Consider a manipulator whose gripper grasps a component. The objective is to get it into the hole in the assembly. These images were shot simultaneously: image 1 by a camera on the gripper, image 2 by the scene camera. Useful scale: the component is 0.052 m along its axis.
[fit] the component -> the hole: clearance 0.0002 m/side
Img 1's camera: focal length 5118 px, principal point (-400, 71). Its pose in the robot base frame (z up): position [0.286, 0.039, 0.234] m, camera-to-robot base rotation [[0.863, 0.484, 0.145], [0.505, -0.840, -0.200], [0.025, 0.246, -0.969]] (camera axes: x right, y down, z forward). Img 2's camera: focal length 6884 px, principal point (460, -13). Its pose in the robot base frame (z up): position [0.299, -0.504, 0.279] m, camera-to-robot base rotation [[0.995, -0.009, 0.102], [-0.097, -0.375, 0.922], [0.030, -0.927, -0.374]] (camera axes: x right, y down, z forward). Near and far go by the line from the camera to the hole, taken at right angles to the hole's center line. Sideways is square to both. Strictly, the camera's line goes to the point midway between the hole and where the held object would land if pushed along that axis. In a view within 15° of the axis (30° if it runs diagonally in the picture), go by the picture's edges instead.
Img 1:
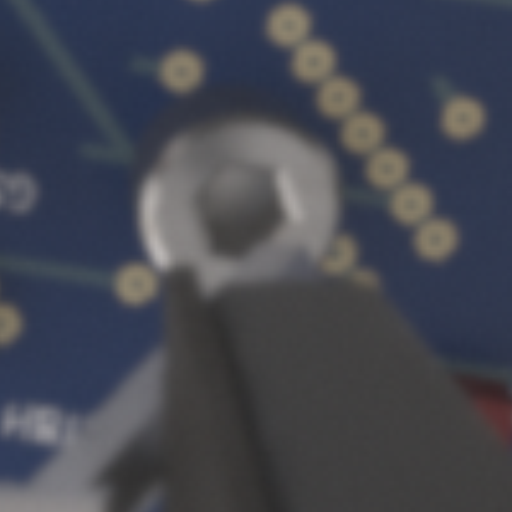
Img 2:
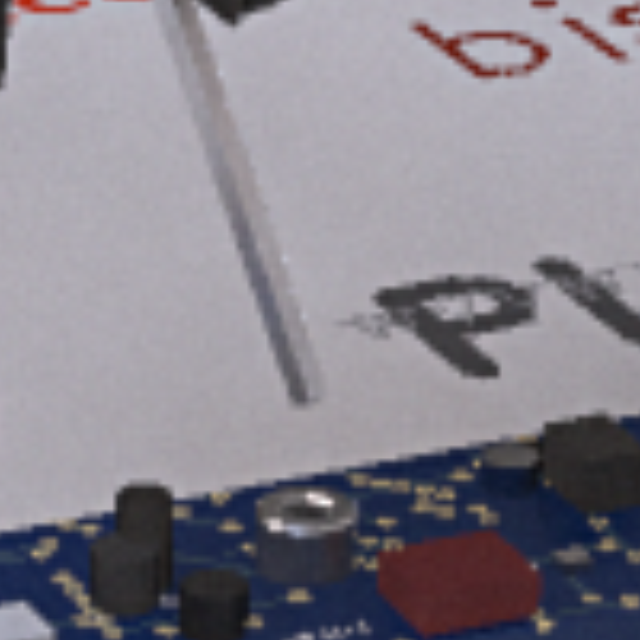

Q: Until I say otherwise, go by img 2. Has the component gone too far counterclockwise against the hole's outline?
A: Yes
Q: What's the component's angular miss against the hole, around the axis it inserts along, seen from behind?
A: 12 degrees counterclockwise
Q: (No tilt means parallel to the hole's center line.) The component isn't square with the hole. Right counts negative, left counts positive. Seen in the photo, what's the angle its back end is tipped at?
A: 18°
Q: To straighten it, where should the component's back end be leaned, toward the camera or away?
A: It should be leaned away from the camera.
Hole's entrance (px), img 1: (244, 212)
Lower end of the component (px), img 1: (283, 280)
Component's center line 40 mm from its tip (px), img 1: (109, 475)
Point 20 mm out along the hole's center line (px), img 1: (321, 354)
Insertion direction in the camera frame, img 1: [-0.02, -0.25, 0.97]
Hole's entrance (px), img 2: (306, 506)
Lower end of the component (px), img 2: (309, 397)
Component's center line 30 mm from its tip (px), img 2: (202, 85)
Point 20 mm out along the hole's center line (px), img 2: (311, 285)
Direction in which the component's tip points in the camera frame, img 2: [0.28, 0.86, 0.43]
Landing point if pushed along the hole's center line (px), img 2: (307, 506)
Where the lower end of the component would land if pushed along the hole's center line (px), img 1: (246, 213)
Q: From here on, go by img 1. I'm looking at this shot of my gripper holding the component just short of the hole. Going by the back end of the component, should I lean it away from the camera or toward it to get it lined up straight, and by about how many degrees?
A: Away from the camera, 14°
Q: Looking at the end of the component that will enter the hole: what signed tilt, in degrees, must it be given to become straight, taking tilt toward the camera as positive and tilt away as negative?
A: 14°
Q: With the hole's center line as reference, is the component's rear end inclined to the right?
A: No
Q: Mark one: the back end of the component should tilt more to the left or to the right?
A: right
